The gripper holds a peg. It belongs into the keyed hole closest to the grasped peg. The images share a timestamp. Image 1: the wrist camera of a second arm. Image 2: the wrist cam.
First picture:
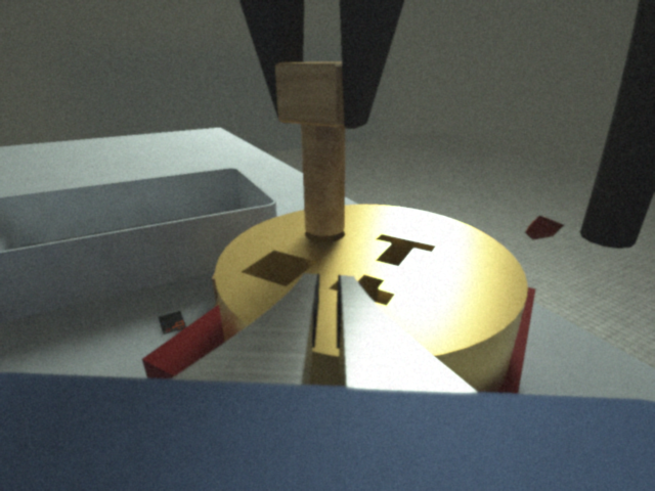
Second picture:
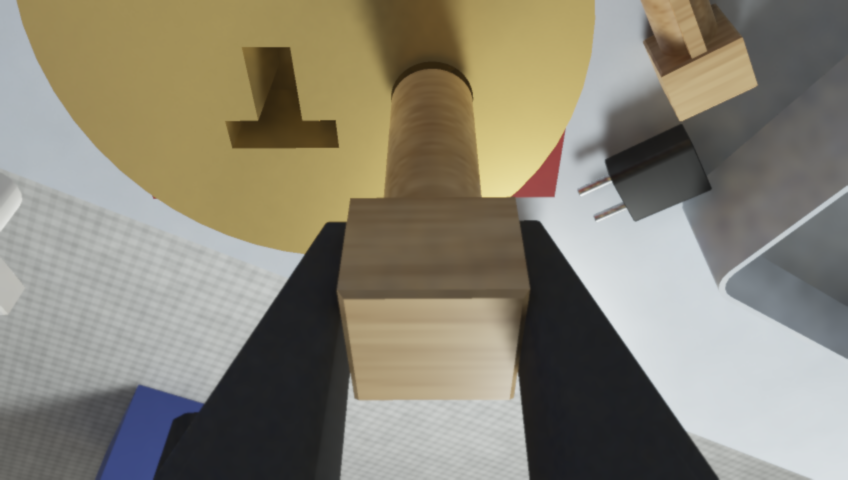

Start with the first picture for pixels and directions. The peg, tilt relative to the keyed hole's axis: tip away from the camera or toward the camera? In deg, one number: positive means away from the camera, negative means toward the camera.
0
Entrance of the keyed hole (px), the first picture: x=325, y=233
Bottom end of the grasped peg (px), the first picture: x=324, y=227
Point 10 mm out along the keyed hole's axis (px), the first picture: x=324, y=216
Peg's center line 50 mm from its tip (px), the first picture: x=323, y=128
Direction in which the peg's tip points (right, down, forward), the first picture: [0.01, 0.90, 0.44]
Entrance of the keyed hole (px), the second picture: x=432, y=99
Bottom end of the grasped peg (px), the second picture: x=432, y=106
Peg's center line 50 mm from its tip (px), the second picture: x=432, y=239
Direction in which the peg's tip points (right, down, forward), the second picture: [0.00, -0.69, 0.73]
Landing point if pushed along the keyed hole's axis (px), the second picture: x=432, y=98
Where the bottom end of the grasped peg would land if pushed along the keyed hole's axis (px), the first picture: x=324, y=233
